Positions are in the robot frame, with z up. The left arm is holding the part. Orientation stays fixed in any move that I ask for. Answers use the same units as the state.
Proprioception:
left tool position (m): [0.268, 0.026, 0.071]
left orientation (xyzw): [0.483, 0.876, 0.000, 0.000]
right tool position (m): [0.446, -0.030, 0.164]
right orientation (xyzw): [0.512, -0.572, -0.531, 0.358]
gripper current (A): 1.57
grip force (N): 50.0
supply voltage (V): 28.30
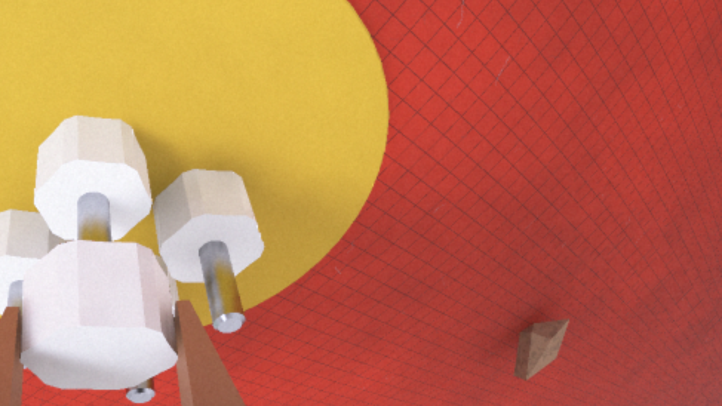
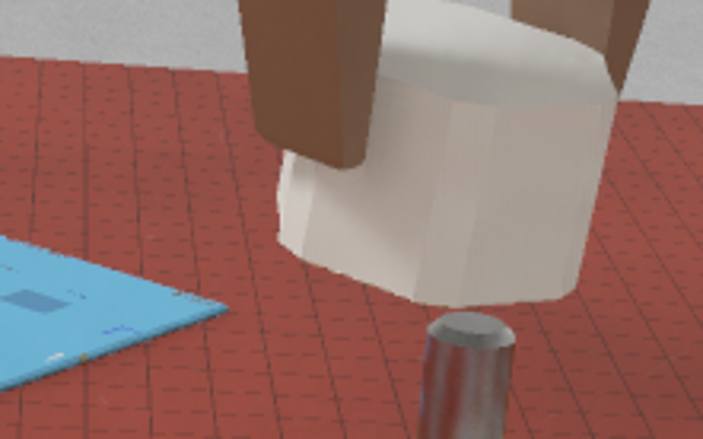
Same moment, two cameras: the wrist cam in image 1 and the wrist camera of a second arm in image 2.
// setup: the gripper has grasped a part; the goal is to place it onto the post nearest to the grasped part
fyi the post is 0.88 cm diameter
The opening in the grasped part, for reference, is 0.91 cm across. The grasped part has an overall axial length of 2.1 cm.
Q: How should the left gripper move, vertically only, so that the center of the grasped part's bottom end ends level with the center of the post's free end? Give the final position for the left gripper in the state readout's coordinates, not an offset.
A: [0.268, 0.026, 0.065]
